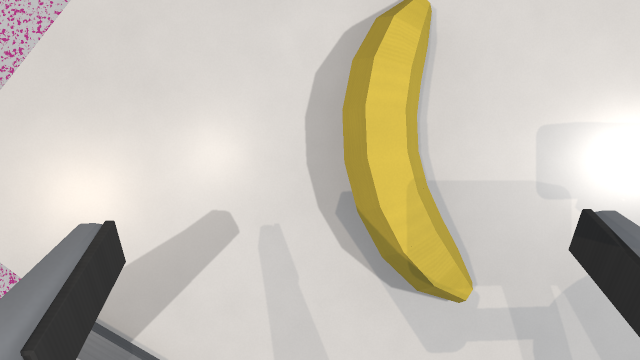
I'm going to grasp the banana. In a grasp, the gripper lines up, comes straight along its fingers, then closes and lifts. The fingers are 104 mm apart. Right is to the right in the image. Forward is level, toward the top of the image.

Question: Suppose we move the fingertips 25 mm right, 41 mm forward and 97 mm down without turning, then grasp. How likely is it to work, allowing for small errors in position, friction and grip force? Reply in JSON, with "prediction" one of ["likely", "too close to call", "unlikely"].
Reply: {"prediction": "too close to call"}

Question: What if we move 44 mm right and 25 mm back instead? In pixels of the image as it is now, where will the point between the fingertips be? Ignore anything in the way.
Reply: (539, 340)

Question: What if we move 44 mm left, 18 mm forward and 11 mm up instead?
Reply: (140, 151)

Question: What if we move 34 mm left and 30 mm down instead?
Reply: (225, 222)

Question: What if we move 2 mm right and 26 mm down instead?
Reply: (349, 223)

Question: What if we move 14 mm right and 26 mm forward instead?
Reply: (411, 123)

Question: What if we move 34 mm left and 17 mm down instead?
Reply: (217, 227)

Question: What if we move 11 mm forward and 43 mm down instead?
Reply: (337, 184)
